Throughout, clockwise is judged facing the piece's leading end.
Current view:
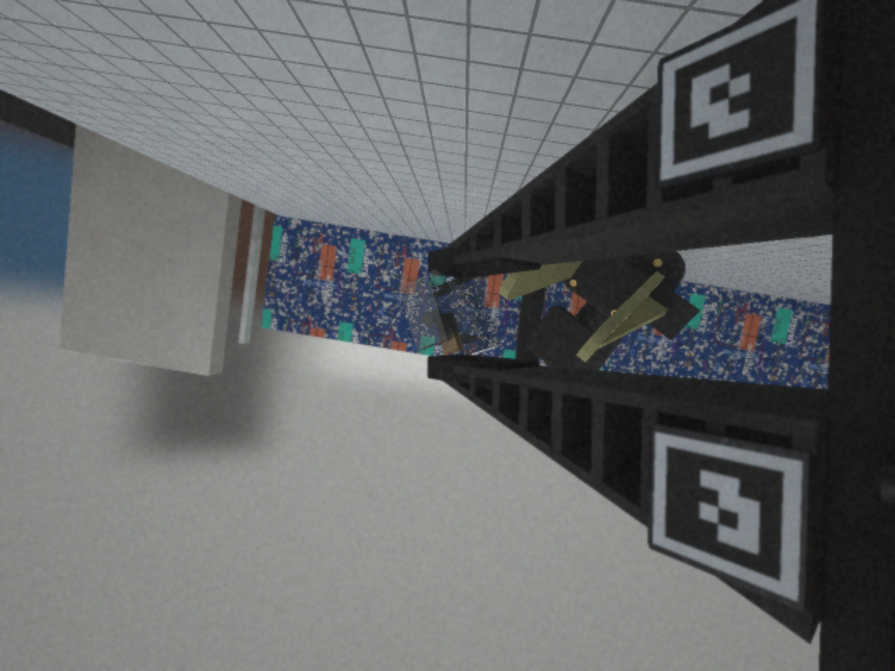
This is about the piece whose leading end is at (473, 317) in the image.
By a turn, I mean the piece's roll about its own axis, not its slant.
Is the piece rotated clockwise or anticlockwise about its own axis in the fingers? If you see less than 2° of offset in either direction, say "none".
clockwise

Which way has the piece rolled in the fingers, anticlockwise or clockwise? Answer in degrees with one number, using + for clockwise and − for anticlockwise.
19
